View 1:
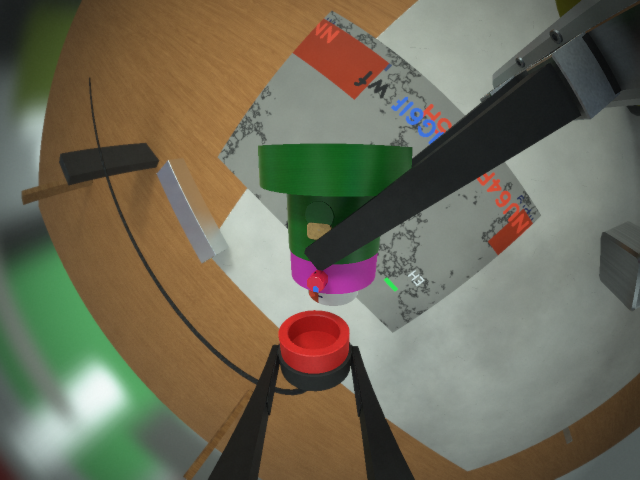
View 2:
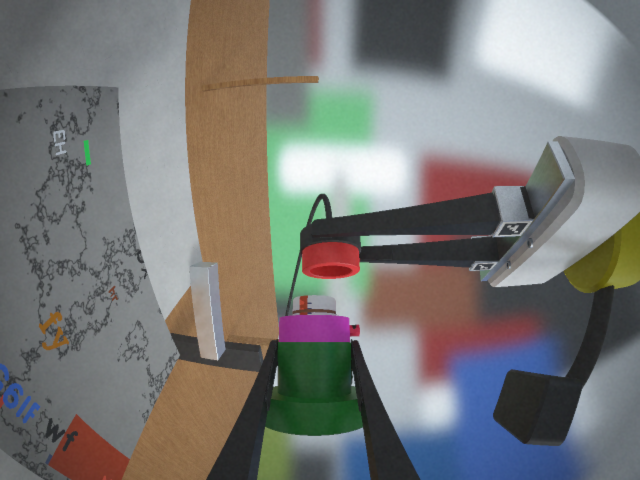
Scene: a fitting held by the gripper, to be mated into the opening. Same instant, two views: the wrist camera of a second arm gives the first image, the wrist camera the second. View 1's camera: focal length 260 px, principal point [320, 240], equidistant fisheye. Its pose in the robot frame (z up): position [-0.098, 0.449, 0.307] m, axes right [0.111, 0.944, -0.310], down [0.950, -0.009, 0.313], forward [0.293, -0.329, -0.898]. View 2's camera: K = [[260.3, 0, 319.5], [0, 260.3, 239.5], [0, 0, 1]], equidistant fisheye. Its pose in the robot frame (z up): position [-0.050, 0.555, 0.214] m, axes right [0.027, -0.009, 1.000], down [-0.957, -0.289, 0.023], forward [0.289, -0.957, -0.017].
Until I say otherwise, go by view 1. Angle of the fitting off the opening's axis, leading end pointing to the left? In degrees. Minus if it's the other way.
+1
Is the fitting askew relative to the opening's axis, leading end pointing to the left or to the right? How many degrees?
1° left
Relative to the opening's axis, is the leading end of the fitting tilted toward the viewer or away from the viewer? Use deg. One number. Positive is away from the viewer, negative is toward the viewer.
0
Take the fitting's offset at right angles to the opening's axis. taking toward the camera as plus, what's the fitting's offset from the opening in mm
-6.8 mm
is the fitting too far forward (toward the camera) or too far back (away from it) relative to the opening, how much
too far back, 6.8 mm
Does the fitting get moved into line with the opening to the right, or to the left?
left
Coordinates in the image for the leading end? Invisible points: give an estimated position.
[333, 292]
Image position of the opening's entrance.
[313, 330]
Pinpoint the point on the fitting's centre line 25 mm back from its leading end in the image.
[334, 240]
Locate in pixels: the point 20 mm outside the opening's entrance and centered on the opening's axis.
[312, 294]
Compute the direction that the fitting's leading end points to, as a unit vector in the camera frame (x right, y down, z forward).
[0.00, 0.93, 0.36]
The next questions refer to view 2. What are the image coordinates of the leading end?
[314, 299]
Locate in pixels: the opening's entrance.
[330, 272]
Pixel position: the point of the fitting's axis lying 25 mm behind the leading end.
[314, 346]
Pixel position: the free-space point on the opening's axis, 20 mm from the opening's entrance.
[331, 306]
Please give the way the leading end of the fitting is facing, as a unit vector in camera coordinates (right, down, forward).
[0.00, -0.91, 0.41]
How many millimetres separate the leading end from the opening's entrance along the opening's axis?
16.8 mm
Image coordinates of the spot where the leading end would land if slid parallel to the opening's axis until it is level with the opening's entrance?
[314, 269]
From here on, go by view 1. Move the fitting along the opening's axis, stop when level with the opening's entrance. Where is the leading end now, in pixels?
[332, 321]
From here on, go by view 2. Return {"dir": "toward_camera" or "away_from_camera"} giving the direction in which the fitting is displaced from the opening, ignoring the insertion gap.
{"dir": "toward_camera"}
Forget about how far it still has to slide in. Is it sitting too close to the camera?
Yes
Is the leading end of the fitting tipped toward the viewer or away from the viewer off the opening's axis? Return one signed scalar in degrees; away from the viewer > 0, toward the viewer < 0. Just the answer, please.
+1
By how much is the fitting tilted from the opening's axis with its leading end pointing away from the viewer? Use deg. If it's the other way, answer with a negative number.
+1
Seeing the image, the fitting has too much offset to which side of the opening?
The left
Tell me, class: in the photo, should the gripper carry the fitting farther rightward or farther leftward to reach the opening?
It should carry it farther rightward.
